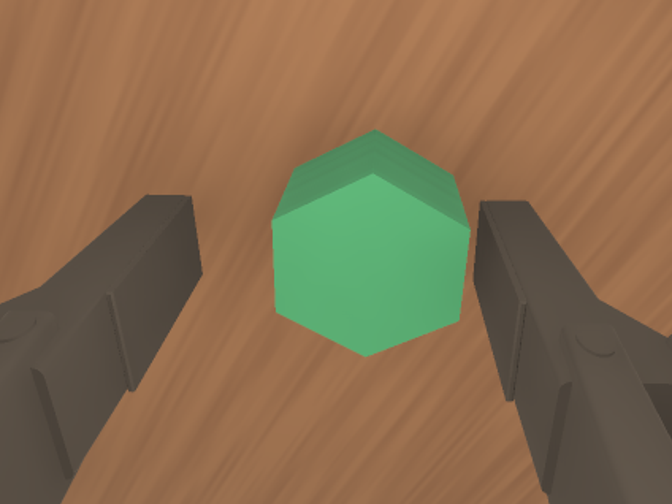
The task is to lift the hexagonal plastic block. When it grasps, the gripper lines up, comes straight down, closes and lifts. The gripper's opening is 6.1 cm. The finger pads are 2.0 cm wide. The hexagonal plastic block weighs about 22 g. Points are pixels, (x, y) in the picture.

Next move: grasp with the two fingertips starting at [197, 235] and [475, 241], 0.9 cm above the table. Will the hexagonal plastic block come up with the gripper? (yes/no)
yes
